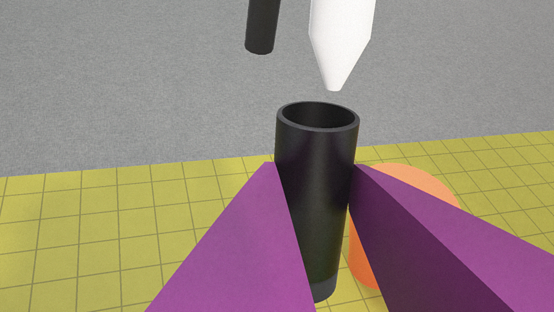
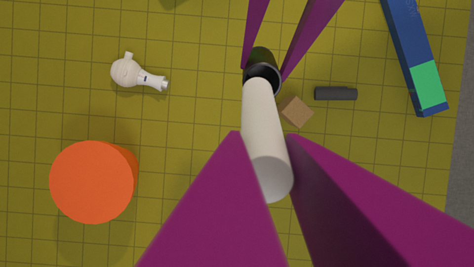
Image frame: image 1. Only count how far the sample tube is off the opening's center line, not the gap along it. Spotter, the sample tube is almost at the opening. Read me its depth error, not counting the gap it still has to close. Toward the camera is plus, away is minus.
-1.3 mm
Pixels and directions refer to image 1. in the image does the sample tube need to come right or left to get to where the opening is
left
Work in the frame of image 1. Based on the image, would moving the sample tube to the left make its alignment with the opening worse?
No
